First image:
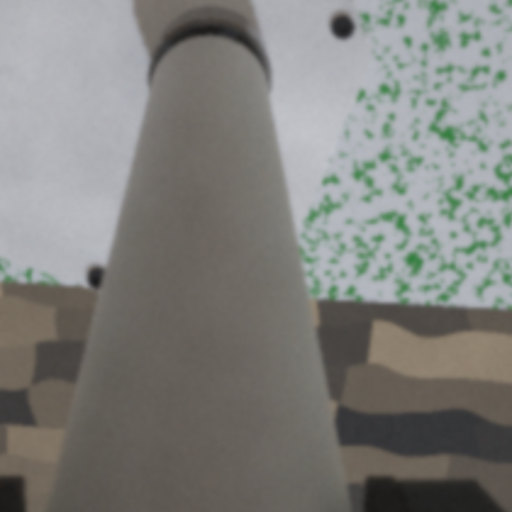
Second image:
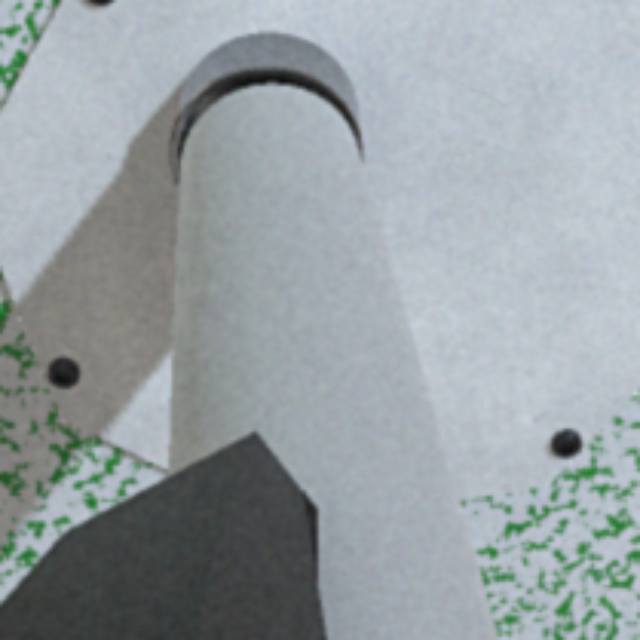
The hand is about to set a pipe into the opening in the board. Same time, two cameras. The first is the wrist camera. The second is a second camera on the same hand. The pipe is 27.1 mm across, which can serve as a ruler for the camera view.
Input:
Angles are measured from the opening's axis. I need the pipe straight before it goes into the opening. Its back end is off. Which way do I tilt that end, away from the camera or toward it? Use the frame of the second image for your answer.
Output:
Away from the camera.
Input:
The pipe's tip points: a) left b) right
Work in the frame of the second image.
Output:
a
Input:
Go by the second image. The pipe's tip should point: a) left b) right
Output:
b
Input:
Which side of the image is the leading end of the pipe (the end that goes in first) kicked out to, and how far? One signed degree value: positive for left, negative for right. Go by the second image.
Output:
4°
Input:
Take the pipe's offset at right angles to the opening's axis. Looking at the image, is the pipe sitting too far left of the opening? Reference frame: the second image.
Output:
No
